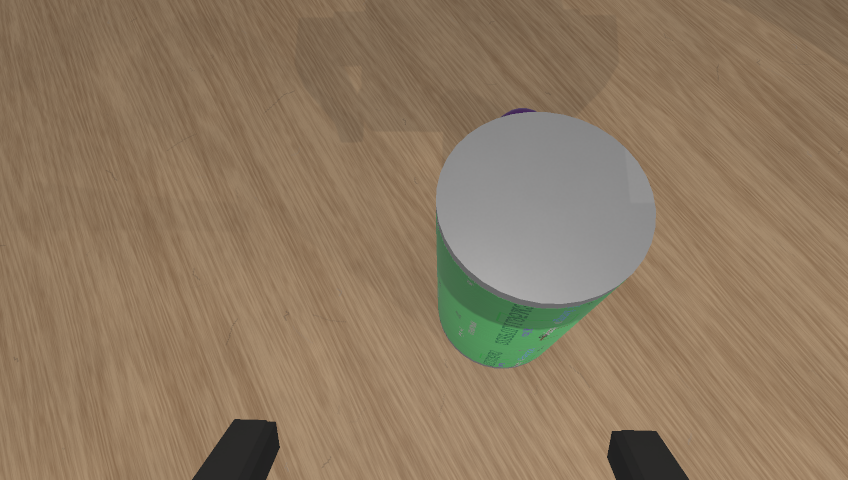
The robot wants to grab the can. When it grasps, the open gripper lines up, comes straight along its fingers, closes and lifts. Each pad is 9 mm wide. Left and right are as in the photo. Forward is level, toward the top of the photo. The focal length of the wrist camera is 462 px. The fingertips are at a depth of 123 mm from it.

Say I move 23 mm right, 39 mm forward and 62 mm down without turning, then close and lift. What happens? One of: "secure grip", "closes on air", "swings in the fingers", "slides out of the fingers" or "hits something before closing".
slides out of the fingers
